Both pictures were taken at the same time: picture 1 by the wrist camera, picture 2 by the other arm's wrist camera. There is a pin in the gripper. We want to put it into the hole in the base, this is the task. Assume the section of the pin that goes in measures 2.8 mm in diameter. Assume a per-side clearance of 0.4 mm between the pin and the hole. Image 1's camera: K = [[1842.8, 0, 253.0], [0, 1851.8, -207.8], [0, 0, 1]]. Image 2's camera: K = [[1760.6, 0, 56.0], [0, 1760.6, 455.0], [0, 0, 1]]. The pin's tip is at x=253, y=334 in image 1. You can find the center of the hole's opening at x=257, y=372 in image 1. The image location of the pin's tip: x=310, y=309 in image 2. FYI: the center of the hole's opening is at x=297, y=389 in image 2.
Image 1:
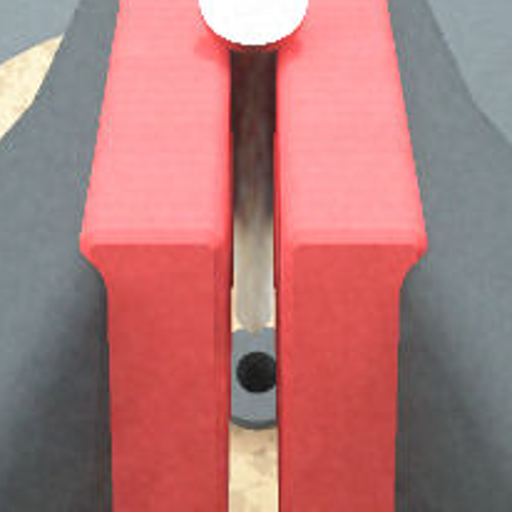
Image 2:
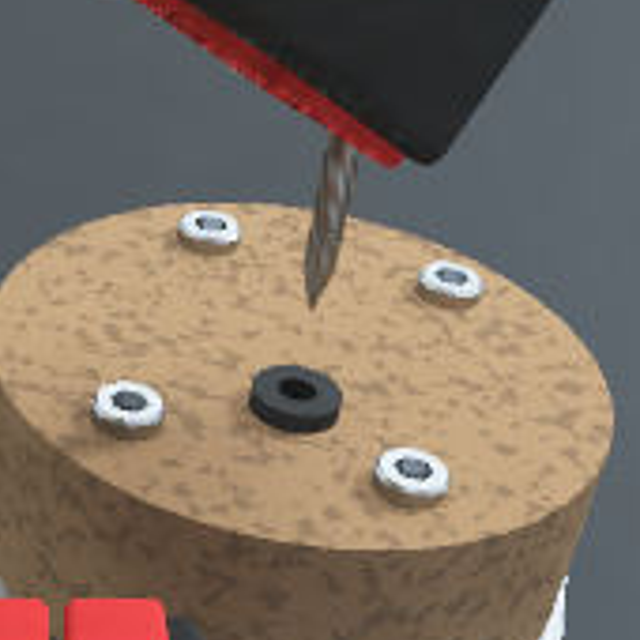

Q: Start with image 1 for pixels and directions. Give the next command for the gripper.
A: It's lined up and straight, so guide it straight in.
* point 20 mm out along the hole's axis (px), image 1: x=257, y=266
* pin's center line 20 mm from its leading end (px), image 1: x=253, y=219
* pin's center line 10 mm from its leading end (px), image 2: x=332, y=204
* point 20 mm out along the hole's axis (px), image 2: x=341, y=182
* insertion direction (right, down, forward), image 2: [-0.09, 0.80, 0.59]
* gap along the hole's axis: 8.0 mm
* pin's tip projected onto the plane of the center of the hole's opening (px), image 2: x=294, y=388
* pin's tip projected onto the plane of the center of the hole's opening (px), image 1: x=253, y=373
